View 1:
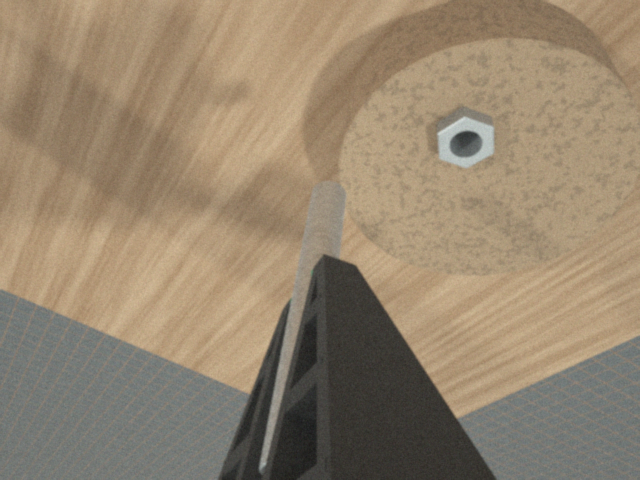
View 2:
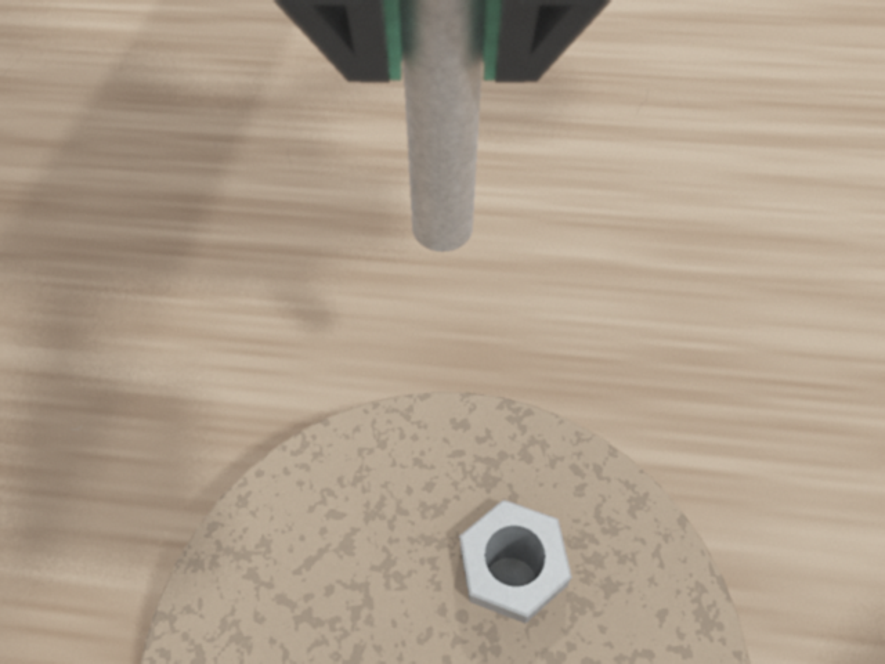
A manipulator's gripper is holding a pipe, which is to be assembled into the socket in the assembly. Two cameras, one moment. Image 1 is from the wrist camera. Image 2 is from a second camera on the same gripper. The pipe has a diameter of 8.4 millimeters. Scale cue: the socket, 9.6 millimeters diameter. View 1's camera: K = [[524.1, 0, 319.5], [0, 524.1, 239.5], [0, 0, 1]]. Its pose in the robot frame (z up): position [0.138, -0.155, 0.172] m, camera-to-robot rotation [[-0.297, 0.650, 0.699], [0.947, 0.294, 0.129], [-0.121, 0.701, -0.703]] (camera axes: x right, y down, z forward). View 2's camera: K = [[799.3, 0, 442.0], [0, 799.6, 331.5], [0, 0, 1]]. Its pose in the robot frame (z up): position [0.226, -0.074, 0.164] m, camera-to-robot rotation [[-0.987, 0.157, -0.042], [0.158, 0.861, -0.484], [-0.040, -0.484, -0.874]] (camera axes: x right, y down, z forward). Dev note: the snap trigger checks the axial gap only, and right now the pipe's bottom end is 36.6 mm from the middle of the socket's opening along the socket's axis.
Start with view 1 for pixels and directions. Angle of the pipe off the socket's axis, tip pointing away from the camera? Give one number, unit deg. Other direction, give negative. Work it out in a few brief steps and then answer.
If it were straight, the pipe would be seen about 40° from end-on
It's seen about 38° from end-on
Its tail end leans 40 - 38 = 2° toward the camera, so its tip points away from the camera
=> +2
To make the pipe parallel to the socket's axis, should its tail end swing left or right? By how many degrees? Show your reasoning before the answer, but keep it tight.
Tip at [329, 194]
10 mm back along its center line: [325, 221]
If it were straight, that would be at [324, 222]
The difference has a component of 0.9 px right
At about 4.32 px/mm, that's 0.9 / 4.32 = 0.2 mm
Its tail end leans asin(0.2 / 10) = 1° that way, so its tip points left
=> left, 1°
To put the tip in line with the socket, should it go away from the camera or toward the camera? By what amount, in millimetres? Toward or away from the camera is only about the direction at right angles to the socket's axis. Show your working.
View 1: tip at [329, 194], socket at [465, 144]
View 2: tip at [442, 226], socket at [515, 555]
Let g be the gap along the axis, d the offset away from view 1's camera, and s the offset to the right in view 1
s ≈ -35.8 mm
In view 1 it looks 6.4 mm out along the axis: 0.57 g + 0.81 d + 0.16 s = 6.4
In view 2 it looks 41.0 mm out along the axis: 0.24 g - 0.68 d - 0.7 s = 41.0
Solving: g = 36.4 mm, d = -10.6 mm
=> away, 10.6 mm
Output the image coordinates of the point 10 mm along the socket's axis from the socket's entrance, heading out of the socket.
[468, 164]
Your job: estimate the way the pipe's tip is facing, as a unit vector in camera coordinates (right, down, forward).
[0.11, -0.68, 0.73]
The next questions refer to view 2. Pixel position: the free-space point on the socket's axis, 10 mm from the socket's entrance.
[517, 538]
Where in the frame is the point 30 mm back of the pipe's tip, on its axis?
[442, 54]
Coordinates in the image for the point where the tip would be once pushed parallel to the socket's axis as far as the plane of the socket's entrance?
[450, 350]
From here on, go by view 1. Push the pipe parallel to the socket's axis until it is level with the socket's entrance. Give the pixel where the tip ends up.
[342, 114]
